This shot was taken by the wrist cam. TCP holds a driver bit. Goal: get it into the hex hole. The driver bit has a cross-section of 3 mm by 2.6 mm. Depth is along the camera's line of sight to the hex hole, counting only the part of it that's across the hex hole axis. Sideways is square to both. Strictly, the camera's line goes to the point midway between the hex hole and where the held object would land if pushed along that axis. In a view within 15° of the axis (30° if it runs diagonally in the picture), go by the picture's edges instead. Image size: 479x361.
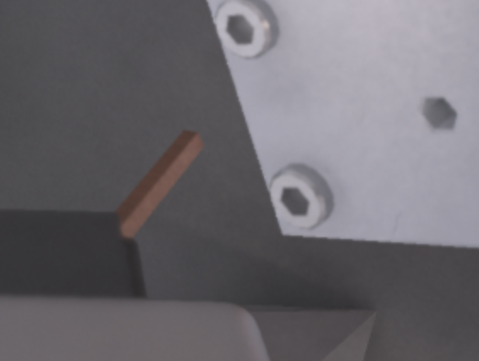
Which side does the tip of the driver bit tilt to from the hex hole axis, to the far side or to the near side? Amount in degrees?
far side, 19 deg
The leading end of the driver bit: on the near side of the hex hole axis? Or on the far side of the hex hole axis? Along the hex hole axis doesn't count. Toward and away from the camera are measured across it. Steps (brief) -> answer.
Tip at [190, 142], hex hole at [437, 114]
Gap along the axis ≈ 6.7 mm
Pushed straight in, it lands at [228, 115]
Its miss has a component of 162.4 px to the far side
Scale that way ≈ 7.5 px/mm
Offset = 162.4 / 7.5 = 21.7 mm
Answer: far side
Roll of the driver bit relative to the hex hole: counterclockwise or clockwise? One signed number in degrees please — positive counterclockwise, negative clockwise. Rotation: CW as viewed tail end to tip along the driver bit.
-21
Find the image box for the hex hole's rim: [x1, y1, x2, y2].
[420, 98, 455, 131]
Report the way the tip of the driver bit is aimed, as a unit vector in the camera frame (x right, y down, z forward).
[0.42, -0.22, 0.88]
